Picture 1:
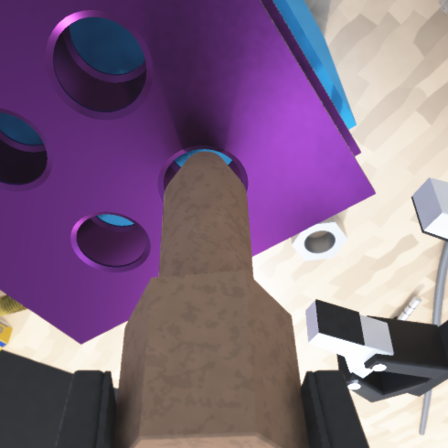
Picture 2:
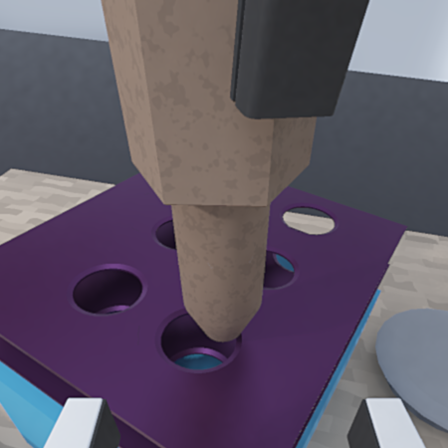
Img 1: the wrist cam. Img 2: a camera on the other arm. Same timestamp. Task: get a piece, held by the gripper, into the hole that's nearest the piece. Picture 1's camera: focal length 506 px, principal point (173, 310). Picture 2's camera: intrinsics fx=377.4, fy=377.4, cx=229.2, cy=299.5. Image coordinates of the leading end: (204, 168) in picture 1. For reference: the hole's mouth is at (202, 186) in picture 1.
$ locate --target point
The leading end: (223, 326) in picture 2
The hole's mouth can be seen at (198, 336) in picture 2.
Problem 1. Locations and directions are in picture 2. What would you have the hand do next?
Swing the piece's back end 4° to the right and 2° further from the camera, pivoting on its leading end. Shift the piece 8.6 mm to the left and 2.6 mm nearer to the camera. Then guide it straight in.
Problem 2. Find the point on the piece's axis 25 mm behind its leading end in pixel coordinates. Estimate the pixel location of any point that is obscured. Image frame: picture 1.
(205, 221)
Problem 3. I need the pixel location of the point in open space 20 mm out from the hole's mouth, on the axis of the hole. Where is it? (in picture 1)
(202, 223)
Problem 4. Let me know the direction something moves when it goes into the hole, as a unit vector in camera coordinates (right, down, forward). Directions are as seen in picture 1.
[0.05, -0.75, 0.65]
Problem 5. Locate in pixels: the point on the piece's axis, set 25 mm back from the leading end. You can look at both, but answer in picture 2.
(222, 275)
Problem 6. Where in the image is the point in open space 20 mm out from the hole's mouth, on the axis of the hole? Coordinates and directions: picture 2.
(199, 296)
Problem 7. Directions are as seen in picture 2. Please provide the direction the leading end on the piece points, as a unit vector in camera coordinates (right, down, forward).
[0.00, 0.69, 0.72]
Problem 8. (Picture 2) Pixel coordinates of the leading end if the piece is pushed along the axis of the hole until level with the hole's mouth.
(222, 332)
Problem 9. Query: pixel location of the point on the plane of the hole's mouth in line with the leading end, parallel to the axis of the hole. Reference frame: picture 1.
(204, 163)
